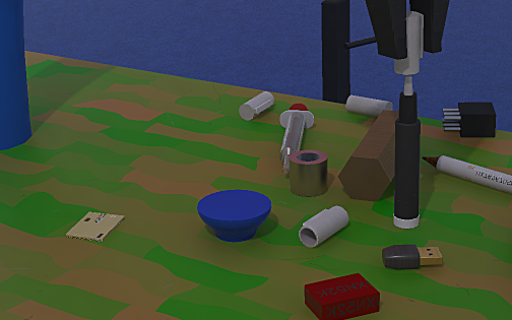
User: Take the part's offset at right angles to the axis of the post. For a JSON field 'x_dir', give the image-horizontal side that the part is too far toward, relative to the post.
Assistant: left
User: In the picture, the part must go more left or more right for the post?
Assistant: More right
